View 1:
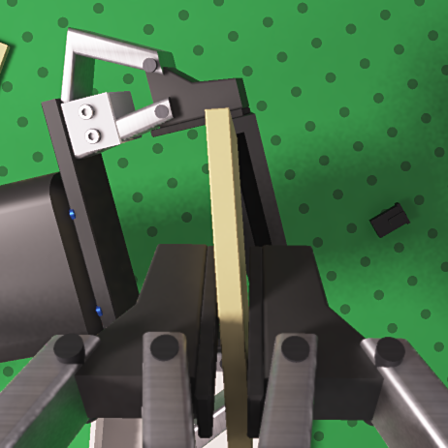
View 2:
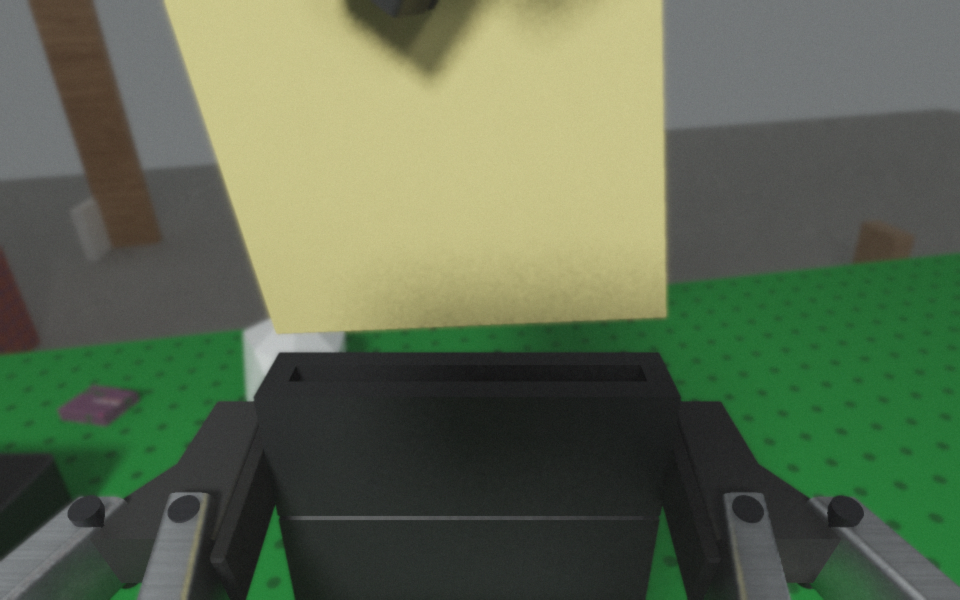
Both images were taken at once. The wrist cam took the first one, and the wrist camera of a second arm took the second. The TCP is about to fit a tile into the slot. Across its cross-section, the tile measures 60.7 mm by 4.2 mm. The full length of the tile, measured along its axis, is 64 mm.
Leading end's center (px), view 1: [236, 245]
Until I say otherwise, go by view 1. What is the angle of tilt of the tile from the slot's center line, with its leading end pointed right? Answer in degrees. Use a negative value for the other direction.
1
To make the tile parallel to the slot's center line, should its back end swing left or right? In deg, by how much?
1° right
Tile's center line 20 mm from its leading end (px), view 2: [437, 195]
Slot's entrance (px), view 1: [260, 231]
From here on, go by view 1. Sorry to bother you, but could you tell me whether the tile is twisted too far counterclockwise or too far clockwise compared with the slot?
Clockwise
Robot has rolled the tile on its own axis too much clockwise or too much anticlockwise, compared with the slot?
clockwise
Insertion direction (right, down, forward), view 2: [0.00, 0.90, 0.44]
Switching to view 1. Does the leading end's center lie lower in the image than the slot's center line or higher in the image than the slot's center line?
Lower
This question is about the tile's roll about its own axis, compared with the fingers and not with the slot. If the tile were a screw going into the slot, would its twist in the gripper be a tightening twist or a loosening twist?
It would be a loosening twist of 5 degrees.
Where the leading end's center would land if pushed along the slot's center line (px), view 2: [461, 397]
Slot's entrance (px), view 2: [468, 373]
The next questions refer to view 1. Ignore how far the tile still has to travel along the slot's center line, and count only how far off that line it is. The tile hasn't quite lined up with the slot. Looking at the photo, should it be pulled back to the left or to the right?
It should be pulled back to the right.
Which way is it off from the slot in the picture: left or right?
Left
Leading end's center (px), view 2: [460, 320]
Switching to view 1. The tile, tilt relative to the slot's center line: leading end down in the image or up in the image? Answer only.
Down
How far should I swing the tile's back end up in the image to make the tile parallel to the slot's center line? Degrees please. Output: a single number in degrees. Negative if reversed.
-8
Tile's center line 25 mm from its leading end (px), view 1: [234, 256]
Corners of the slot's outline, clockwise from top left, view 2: [296, 365], [640, 365], [647, 381], [288, 381]
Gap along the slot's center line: 1.4 cm
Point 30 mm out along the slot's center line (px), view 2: [466, 208]
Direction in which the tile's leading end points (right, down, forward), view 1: [-0.01, 0.05, 1.00]
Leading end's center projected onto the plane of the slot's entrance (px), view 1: [236, 234]
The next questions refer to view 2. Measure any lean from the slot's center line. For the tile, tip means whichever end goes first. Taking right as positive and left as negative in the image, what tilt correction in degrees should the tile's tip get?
-8°
